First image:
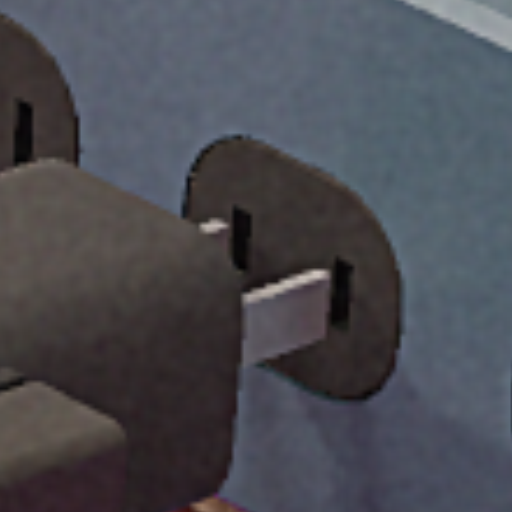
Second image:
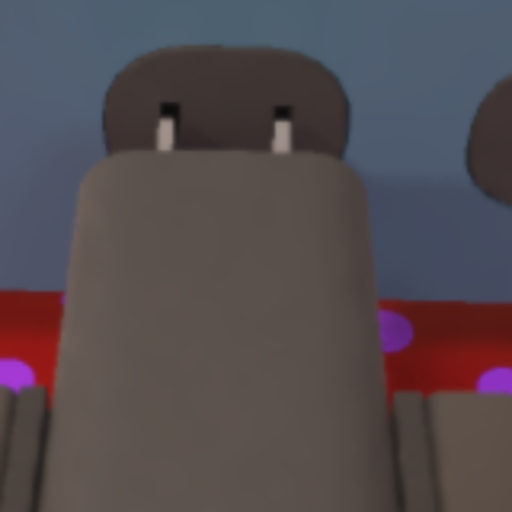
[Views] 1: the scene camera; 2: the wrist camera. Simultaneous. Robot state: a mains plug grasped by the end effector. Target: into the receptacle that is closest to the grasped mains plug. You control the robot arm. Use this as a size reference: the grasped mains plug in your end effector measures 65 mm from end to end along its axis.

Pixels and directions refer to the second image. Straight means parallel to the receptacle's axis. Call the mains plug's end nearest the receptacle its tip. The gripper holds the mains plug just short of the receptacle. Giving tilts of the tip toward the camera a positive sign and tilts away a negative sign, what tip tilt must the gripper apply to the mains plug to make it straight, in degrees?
+3°
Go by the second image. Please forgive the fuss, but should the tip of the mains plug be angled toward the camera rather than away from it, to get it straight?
Yes
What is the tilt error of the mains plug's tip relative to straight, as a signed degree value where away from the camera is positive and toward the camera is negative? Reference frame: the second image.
+3°
